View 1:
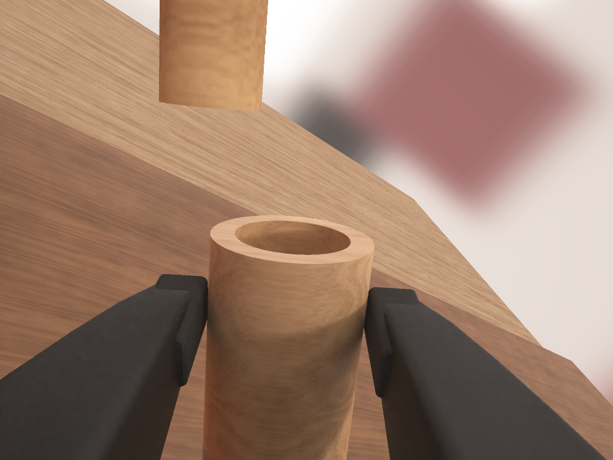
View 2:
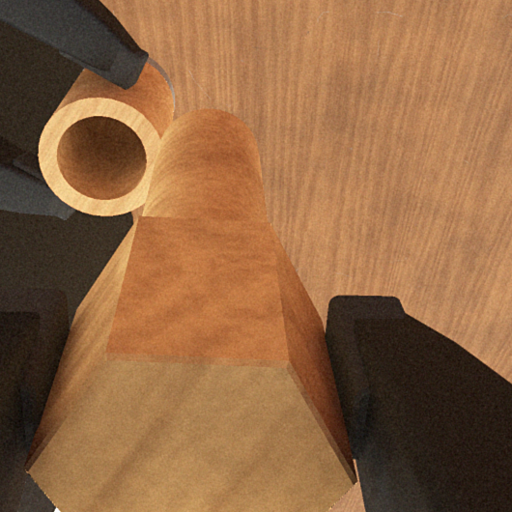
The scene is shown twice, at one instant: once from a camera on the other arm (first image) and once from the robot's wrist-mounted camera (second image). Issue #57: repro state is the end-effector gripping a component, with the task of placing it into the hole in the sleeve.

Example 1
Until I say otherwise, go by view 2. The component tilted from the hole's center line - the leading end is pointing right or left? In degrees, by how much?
right, 1°
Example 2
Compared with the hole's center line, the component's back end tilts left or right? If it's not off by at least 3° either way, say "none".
none
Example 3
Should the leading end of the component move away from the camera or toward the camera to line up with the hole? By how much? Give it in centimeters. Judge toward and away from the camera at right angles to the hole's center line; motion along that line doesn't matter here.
away, 1.52 cm
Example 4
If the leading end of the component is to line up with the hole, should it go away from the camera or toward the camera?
away
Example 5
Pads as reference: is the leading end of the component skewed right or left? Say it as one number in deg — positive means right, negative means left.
1
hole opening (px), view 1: [293, 235]
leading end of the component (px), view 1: [211, 105]
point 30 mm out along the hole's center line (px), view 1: [306, 75]
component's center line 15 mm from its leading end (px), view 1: [213, 33]
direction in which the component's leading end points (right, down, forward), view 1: [-0.09, 0.96, 0.27]
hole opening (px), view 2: [101, 159]
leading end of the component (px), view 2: [208, 157]
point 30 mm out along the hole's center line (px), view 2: [82, 208]
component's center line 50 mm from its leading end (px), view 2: [202, 269]
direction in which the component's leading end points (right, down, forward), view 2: [-0.01, -0.44, 0.90]
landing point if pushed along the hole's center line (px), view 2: [209, 125]
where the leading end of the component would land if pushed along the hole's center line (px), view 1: [207, 204]
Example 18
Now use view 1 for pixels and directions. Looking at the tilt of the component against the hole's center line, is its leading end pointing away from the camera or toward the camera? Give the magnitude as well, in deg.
away, 1°
